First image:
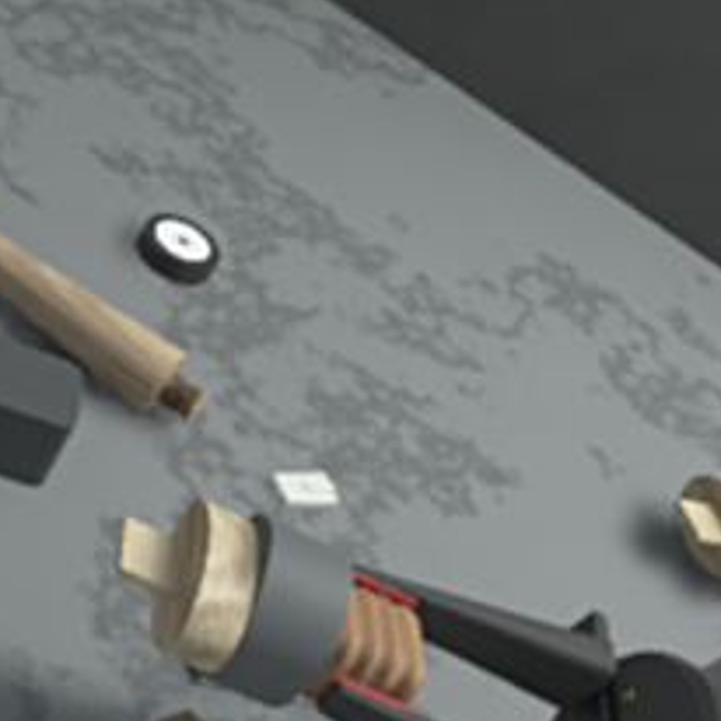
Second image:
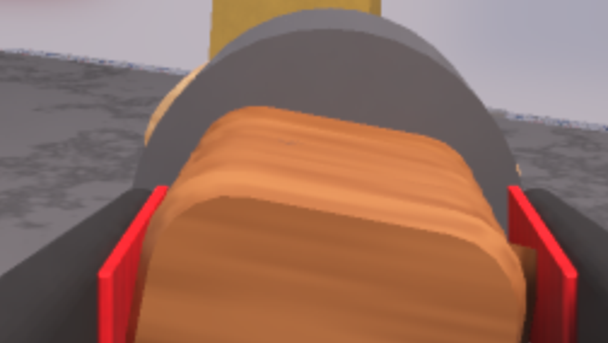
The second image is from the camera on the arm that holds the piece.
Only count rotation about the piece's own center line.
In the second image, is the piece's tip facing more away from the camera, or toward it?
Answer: away

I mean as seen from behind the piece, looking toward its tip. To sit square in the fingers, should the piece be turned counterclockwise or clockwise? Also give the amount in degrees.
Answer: counterclockwise, 10°
